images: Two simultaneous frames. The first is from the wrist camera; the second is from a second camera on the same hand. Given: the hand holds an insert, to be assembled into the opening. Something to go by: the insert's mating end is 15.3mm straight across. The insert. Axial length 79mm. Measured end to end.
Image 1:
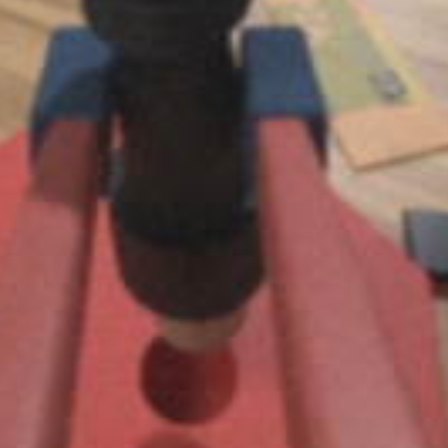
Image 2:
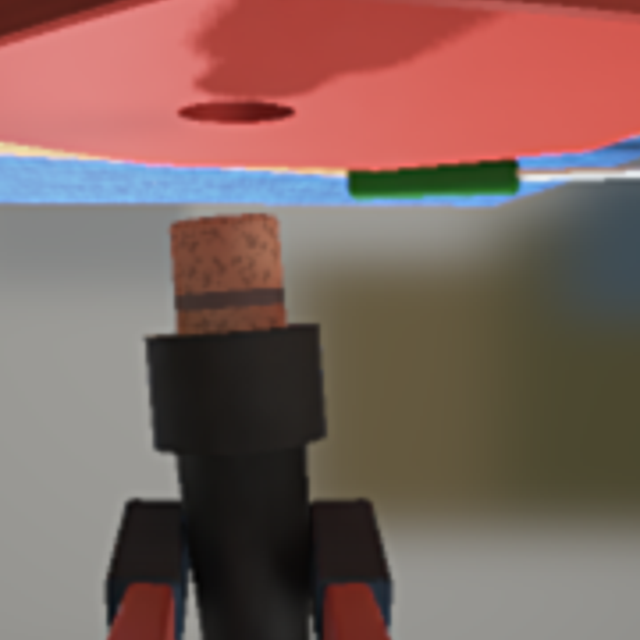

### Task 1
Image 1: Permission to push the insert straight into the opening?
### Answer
Not yet. Swing the insert's rear end 4 deg right, pivoting on its tip. Move the insert 2 mm left and 2 mm towards the camera. Then push it straight in.

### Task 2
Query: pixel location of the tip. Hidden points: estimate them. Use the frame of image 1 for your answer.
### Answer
(200, 308)

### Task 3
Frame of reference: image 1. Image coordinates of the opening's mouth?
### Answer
(188, 373)

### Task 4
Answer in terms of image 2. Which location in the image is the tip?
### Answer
(223, 220)

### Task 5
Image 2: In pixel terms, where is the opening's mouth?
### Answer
(237, 113)

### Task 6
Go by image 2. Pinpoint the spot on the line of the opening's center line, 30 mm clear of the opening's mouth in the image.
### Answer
(236, 328)

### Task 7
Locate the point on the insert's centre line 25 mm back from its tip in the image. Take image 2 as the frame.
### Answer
(237, 398)

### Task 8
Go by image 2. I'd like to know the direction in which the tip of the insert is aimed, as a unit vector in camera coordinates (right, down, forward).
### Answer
[-0.08, -1.00, 0.06]

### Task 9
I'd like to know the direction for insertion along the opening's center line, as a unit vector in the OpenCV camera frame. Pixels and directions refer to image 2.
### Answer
[0.00, -1.00, 0.06]

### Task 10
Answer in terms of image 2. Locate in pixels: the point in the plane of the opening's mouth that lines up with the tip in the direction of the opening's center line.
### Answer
(223, 115)

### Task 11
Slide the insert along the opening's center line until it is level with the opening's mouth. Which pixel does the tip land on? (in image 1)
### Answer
(199, 364)
